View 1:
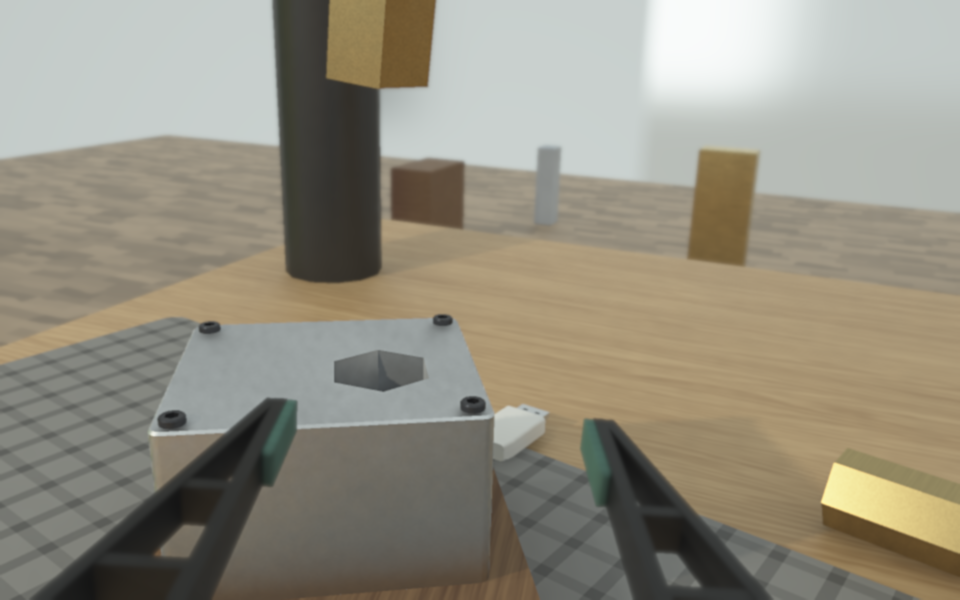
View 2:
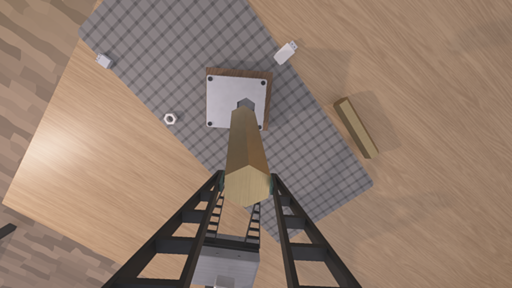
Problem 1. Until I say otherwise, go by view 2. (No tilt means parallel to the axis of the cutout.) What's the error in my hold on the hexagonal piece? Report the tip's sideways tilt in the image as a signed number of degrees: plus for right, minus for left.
-4°
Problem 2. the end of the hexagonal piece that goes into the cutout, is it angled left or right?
left
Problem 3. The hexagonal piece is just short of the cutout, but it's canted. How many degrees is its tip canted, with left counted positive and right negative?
+4°
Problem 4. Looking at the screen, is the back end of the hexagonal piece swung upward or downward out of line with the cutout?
downward
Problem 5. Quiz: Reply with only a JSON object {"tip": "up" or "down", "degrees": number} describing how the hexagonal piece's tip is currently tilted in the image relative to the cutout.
{"tip": "up", "degrees": 8}
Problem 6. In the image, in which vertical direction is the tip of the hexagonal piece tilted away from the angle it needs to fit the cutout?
Up
